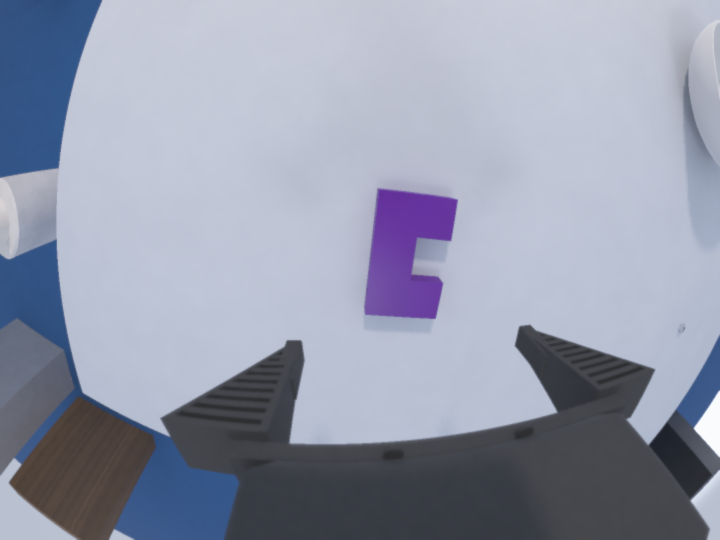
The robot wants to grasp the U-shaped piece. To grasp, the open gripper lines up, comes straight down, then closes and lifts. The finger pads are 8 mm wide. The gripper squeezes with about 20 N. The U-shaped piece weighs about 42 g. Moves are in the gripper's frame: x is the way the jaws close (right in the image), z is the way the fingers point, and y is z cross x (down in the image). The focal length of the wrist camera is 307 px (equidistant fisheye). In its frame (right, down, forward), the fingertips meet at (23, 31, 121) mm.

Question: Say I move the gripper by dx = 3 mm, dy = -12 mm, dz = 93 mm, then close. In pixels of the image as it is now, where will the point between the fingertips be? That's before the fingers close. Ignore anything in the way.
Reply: (394, 253)

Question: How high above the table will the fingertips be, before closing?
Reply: 3 mm

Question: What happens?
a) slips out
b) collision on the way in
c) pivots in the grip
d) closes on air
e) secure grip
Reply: e
